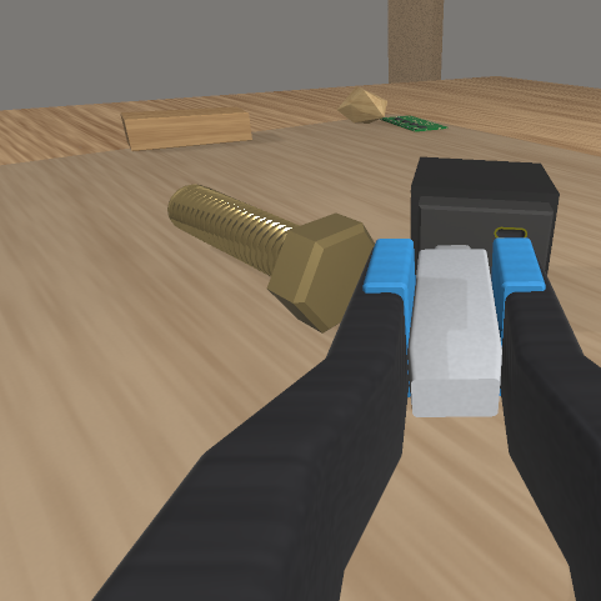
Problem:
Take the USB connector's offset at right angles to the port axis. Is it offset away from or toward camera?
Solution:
Toward
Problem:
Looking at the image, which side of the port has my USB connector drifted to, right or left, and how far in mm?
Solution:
Left, 15 mm
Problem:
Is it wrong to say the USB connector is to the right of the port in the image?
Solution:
Yes
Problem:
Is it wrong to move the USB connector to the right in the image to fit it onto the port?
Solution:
No
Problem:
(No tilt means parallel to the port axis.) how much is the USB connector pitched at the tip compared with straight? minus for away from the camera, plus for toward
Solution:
+2°
